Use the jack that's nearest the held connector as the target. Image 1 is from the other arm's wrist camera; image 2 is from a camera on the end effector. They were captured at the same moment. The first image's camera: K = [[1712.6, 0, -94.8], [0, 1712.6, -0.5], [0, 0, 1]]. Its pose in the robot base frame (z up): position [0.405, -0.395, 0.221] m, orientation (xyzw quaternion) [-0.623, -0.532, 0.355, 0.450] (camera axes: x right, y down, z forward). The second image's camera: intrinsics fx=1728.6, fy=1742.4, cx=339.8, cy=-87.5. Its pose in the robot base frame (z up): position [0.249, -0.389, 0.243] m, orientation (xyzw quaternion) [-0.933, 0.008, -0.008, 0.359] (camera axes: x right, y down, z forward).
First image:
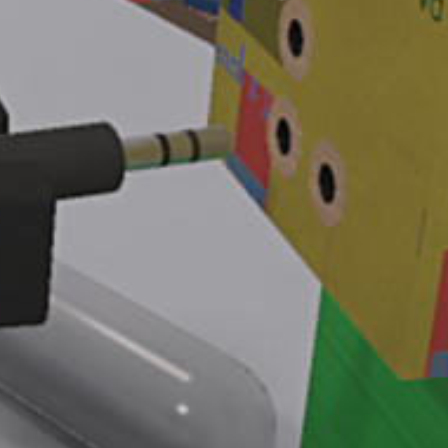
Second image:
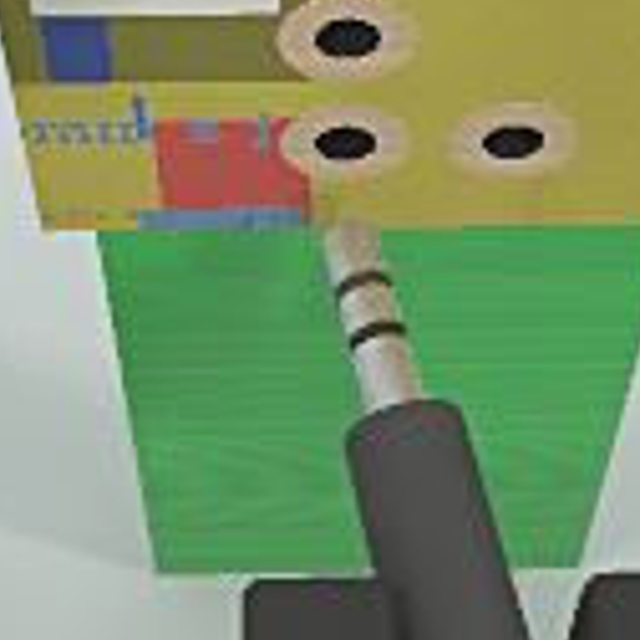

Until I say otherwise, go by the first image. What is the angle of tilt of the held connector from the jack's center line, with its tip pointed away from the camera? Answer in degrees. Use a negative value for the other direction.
11.2
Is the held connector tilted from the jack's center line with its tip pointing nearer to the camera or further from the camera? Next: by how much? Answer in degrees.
Further, 11.2°
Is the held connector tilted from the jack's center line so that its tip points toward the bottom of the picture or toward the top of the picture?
Up
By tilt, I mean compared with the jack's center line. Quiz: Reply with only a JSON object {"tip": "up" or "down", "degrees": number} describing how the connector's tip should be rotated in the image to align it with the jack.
{"tip": "down", "degrees": 4.2}
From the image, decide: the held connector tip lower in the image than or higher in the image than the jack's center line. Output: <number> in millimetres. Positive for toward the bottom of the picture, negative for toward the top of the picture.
0
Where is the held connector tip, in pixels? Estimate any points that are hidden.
(226, 141)
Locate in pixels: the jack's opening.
(283, 136)
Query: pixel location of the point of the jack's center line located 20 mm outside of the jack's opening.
(99, 145)
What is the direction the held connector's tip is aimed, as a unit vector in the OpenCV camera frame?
[0.92, -0.08, 0.37]
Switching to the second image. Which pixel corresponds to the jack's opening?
(345, 143)
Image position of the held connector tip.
(347, 229)
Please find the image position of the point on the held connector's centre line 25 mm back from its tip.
(454, 618)
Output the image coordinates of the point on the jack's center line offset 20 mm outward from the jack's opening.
(353, 432)
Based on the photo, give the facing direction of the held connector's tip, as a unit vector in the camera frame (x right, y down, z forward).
[-0.23, -0.71, 0.66]
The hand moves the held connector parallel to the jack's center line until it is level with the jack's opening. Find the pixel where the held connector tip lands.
(345, 145)
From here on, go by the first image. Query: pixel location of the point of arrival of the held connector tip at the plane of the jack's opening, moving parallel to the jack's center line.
(283, 138)
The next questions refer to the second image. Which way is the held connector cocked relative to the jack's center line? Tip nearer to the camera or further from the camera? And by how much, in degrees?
Further, 0.7°
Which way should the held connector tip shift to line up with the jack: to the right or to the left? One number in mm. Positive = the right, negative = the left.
0
